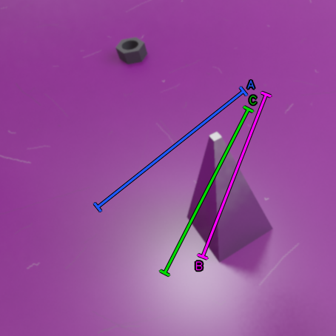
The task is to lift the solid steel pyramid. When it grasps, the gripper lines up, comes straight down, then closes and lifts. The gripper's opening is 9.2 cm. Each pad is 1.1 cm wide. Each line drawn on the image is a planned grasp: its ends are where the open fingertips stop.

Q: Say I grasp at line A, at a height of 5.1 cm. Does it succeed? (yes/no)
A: no
